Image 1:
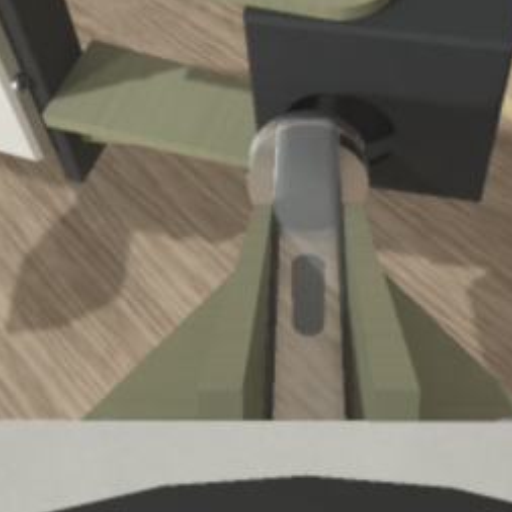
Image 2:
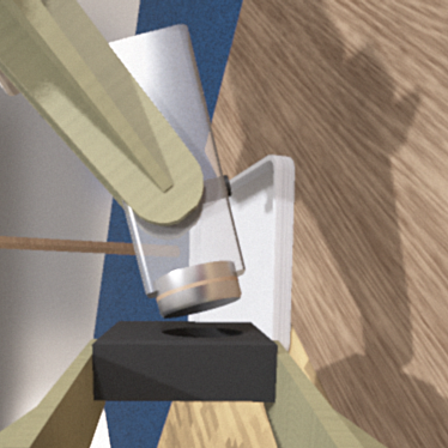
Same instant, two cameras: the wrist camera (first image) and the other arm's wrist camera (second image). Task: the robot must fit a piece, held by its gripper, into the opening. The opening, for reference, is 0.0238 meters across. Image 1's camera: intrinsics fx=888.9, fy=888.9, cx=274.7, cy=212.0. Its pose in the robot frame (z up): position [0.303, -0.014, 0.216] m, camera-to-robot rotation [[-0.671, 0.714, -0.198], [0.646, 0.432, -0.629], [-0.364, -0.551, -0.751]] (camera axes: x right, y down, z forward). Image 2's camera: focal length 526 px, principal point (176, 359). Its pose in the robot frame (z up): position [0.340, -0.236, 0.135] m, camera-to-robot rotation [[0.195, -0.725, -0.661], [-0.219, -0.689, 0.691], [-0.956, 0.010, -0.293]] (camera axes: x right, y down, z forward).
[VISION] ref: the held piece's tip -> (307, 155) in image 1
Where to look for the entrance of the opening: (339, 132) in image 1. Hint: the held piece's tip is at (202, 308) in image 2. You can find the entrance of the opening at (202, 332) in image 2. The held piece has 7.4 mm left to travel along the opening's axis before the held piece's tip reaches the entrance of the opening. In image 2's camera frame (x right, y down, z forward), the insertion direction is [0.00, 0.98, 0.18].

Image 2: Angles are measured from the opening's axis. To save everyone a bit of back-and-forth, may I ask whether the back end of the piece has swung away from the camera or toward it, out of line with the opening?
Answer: Away
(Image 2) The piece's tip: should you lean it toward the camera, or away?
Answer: away
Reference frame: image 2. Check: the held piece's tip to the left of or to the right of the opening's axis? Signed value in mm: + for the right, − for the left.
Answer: -0.3
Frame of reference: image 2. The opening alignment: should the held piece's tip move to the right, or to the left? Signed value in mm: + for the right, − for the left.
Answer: 0.3
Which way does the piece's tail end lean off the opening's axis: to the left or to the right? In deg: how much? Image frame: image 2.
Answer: left, 15°
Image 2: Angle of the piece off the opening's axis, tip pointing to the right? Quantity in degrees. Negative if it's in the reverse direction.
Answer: 15
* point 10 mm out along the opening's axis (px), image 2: (203, 297)
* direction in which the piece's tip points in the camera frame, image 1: [0.02, -0.66, 0.75]
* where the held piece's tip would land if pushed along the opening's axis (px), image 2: (201, 334)
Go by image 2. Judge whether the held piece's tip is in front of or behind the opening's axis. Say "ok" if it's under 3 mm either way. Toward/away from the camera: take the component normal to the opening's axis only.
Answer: in front
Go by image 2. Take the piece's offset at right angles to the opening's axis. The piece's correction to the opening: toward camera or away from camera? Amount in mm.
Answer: Away from camera, 5.2 mm.
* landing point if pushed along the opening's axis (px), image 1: (314, 127)
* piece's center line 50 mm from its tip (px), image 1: (308, 347)
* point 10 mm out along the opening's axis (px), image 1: (330, 170)
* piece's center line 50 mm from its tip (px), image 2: (159, 135)
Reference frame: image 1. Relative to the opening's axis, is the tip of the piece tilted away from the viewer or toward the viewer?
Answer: away
